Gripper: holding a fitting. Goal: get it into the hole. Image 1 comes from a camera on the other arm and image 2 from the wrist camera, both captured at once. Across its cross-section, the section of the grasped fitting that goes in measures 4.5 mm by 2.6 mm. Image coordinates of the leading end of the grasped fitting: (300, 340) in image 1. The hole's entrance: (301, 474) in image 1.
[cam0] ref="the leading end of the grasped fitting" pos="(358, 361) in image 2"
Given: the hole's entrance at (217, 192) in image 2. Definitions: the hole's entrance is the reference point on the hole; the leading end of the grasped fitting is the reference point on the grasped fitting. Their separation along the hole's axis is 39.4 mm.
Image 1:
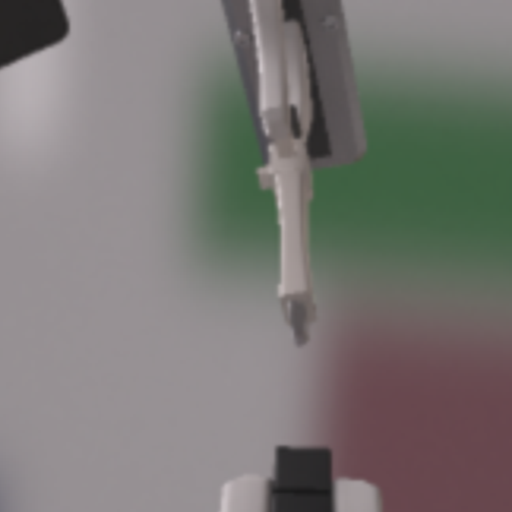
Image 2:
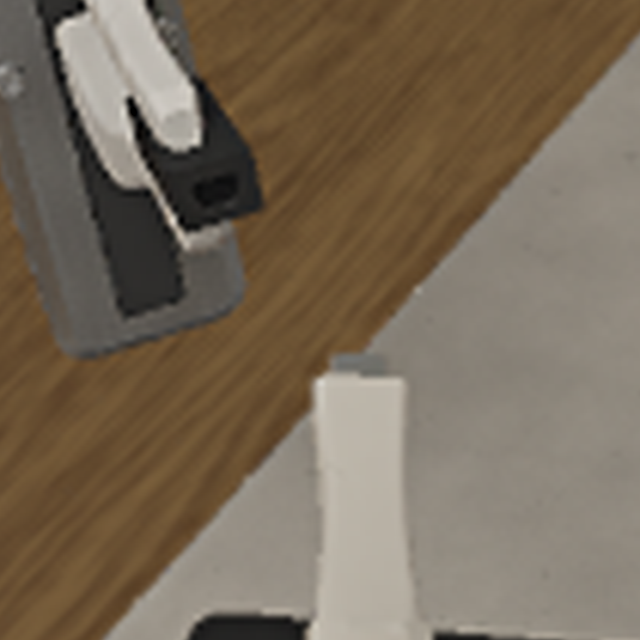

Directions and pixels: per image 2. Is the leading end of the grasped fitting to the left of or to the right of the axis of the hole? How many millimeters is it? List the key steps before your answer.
Tip at (358, 361), hole at (217, 192)
Gap along the axis ≈ 39.4 mm
Pushed straight in, it lands at (243, 182)
Its miss has a component of 26.2 px right
Scale that way ≈ 9.41 px/mm
Offset = 26.2 / 9.41 = 2.8 mm
=> right, 2.8 mm

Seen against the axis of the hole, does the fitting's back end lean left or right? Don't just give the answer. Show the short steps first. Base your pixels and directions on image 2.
Tip at (358, 361)
30 mm back along its center line: (365, 564)
If it were straight, that would be at (483, 554)
The difference has a component of 112.9 px left
At about 13.18 px/mm, that's 112.9 / 13.18 = 8.6 mm
Its back end leans asin(8.6 / 30) = 17° that way, so its tip points right
=> left

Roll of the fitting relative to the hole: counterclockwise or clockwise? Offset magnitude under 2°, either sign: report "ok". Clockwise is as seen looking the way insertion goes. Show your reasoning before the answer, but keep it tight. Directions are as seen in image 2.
Across its tip, its midline runs from (342, 360) to (375, 361)
Matched to the hole, that would run from (342, 363) to (375, 358)
So it's rolled about 13° clockwise
=> clockwise
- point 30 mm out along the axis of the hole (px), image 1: (302, 355)
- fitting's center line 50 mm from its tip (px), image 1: (290, 161)
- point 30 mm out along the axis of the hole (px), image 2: (297, 323)
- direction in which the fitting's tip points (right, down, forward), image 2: [0.04, -0.47, 0.88]
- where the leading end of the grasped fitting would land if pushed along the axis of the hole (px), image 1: (299, 491)

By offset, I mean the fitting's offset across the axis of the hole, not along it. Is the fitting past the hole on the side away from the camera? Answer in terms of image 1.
Yes

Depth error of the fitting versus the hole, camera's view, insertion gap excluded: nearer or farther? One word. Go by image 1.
farther

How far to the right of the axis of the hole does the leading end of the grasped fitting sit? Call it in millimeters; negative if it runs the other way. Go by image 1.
-0.3
